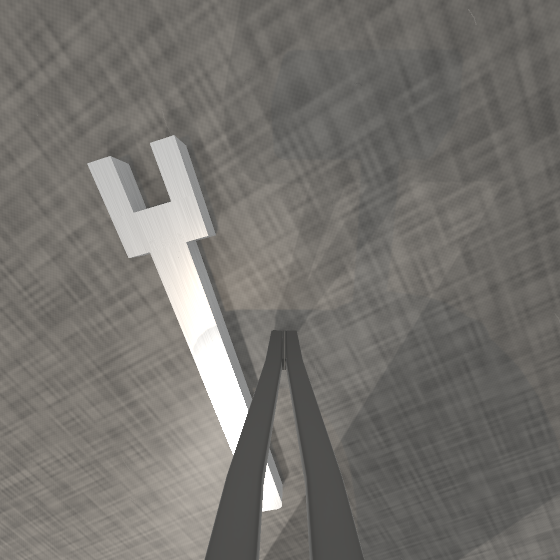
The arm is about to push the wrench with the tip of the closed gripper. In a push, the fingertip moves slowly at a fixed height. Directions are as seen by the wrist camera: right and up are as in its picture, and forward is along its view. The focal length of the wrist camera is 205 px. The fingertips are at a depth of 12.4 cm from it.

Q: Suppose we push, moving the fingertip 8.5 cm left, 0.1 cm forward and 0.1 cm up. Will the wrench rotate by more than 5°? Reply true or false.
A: true

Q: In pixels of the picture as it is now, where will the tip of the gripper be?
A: [144, 333]

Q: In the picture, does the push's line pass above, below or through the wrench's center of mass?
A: Above it

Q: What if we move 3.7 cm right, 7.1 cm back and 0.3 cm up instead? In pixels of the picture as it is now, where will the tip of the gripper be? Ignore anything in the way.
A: [433, 398]
